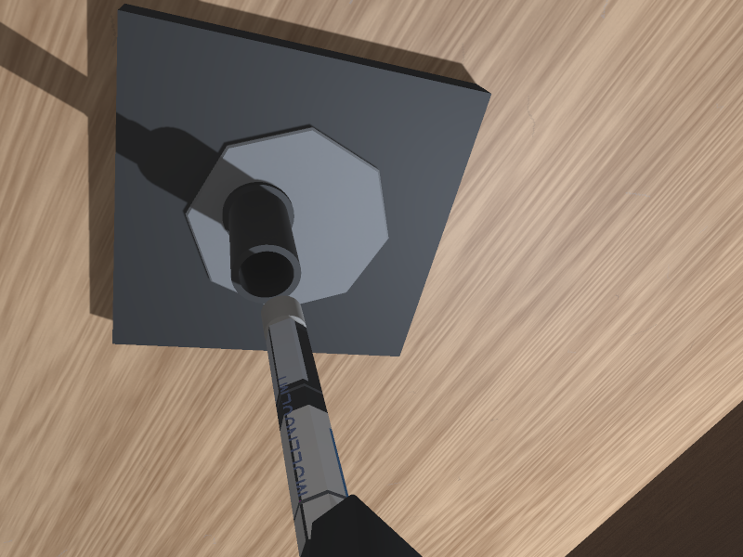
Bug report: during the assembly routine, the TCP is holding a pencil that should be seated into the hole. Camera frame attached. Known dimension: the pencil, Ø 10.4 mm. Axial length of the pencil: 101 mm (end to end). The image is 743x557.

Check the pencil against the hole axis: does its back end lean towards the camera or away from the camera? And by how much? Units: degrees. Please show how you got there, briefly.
If it were straight, the pencil would be seen about 36° from end-on
It's seen about 38° from end-on
Its back end leans 38 - 36 = 2° away from the camera, so its leading end points towards the camera
Answer: Away, 2°

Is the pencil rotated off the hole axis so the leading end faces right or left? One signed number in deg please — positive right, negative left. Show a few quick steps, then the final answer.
Leading end at [280, 309]
50 mm back along its center line: [314, 471]
If it were straight, that would be at [306, 467]
The difference has a component of 7.3 px right
At about 5.46 px/mm, that's 7.3 / 5.46 = 1.3 mm
Its back end leans asin(1.3 / 50) = 1° that way, so its leading end points left
Answer: -1

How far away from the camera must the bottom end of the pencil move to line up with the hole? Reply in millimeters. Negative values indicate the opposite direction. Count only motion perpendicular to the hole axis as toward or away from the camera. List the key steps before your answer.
Leading end at [280, 309], hole at [266, 275]
Gap along the axis ≈ 11.5 mm
Pushed straight in, it lands at [277, 285]
Its miss has a component of 11.5 px away from the camera
Scale that way ≈ 3.06 px/mm
Offset = 11.5 / 3.06 = 3.8 mm
Answer: -3.8
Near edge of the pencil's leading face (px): [279, 296]
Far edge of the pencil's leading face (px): [282, 321]
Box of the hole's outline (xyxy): [238, 251, 294, 297]
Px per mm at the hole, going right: 3.8
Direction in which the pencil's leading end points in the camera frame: [-0.25, -0.56, 0.79]
